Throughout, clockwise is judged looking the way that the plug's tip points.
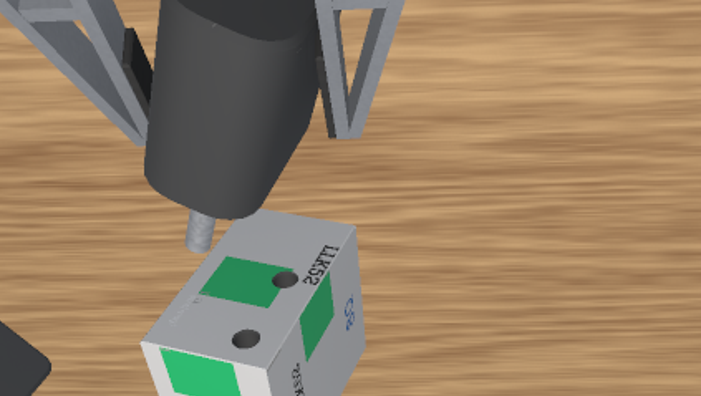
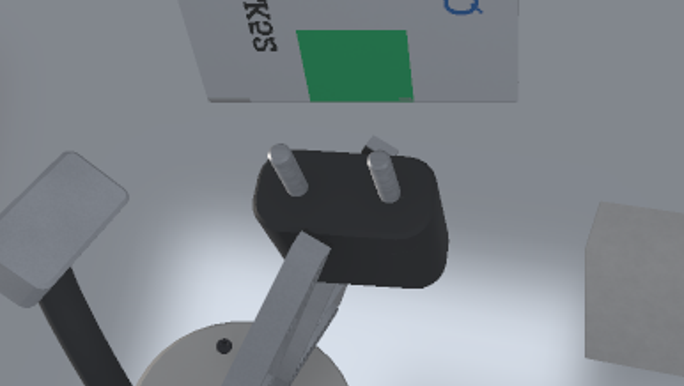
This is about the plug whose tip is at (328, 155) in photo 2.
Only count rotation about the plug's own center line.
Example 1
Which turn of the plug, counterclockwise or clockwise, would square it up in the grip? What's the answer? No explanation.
counterclockwise

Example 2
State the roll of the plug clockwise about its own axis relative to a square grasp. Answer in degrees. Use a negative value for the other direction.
16
